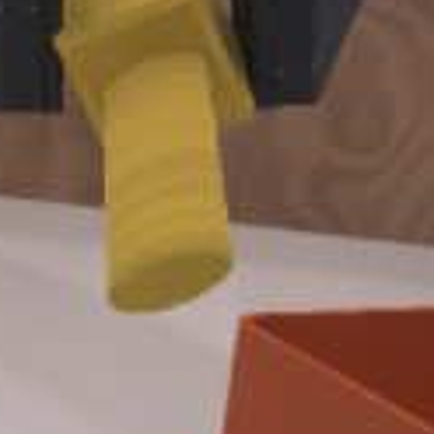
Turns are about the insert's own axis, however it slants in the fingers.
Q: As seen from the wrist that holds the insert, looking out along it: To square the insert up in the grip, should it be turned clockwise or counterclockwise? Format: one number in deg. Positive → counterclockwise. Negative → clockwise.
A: 24.0

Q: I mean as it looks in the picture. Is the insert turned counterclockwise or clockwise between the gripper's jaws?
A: counterclockwise

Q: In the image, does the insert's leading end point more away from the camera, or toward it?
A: toward
